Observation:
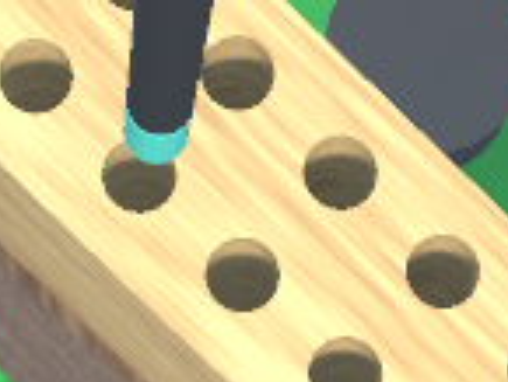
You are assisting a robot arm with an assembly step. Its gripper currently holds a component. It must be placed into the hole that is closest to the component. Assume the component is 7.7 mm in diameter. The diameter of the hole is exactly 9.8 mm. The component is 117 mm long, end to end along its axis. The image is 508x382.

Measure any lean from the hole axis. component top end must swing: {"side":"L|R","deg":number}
{"side":"L","deg":3}
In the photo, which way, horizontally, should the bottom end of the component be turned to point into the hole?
Right
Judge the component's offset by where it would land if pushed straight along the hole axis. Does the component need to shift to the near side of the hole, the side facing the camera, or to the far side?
far
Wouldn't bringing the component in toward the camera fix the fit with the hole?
No
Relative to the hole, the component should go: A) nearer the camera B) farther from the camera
B
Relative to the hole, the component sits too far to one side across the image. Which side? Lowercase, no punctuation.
right
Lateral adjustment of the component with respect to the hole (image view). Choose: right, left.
Left
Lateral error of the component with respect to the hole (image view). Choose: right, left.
Right
